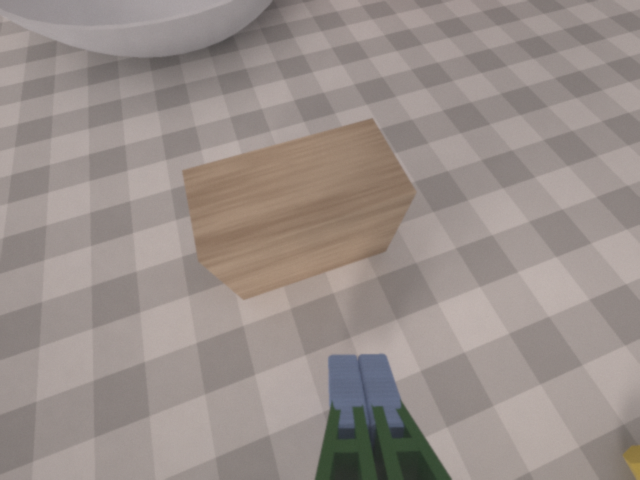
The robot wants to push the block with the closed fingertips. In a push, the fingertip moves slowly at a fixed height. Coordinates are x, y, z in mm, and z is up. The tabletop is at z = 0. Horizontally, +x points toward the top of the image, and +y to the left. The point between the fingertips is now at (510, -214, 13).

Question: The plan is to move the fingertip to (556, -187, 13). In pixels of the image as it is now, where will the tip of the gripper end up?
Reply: (279, 240)

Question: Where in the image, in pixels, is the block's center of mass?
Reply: (301, 218)

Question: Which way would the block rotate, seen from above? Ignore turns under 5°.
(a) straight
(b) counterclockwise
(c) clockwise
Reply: c

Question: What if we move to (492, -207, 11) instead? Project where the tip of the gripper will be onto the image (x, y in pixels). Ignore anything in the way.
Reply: (335, 444)

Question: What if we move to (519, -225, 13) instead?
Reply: (388, 344)

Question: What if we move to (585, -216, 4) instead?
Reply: (350, 189)

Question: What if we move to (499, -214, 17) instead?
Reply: (360, 417)
